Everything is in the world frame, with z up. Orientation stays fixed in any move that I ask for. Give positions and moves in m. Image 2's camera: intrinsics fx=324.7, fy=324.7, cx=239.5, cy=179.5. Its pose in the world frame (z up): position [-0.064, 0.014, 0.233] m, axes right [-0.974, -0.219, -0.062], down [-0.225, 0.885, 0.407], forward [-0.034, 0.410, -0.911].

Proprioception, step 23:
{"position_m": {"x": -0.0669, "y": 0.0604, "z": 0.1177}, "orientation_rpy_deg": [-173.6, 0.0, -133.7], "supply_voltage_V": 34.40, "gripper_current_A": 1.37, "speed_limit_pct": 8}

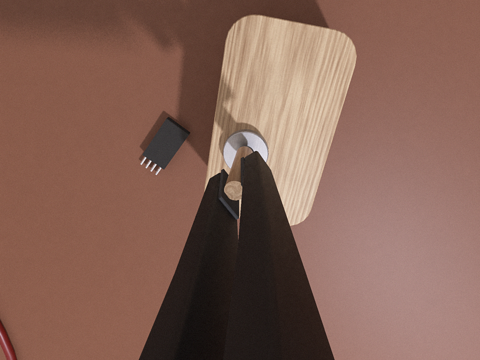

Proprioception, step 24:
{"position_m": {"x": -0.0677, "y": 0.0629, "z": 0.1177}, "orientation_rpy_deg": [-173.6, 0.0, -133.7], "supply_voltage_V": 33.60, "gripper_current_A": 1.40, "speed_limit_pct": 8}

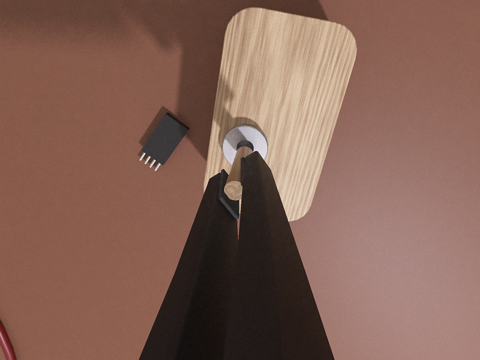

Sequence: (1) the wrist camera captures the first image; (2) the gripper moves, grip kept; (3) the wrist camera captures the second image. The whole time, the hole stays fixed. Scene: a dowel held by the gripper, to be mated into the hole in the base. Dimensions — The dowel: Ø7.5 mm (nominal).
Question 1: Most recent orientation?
[-173.6, 0.0, -133.7]
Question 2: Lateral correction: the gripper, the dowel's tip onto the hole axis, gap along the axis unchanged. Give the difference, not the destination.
{"x": 0.0003, "y": -0.0012, "z": 0.0000}
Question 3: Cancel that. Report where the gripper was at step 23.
{"x": -0.0669, "y": 0.0604, "z": 0.1177}
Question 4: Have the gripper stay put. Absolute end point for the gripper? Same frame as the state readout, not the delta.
{"x": -0.0677, "y": 0.0629, "z": 0.1177}
